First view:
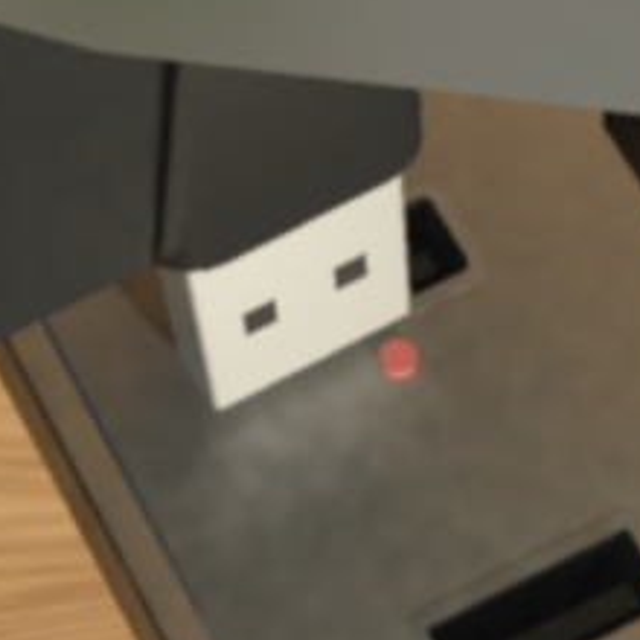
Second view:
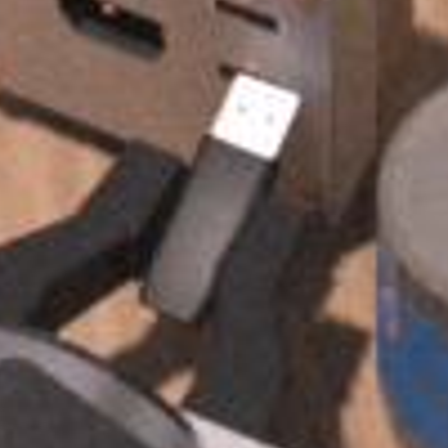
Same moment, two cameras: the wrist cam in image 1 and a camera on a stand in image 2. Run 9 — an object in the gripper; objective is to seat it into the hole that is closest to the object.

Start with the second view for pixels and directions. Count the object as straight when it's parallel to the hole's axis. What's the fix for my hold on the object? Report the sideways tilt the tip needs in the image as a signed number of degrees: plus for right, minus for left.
6°
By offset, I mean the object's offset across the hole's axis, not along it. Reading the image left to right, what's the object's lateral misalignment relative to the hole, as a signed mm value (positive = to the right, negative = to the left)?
+3.8 mm
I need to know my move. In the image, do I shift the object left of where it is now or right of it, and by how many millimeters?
Left of it, 3.8 mm
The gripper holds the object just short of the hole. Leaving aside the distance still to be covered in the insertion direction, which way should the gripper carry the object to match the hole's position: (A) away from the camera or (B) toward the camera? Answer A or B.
A
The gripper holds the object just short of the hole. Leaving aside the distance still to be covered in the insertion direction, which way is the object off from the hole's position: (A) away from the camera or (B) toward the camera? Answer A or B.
B
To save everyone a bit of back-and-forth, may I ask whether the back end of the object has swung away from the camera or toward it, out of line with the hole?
Away
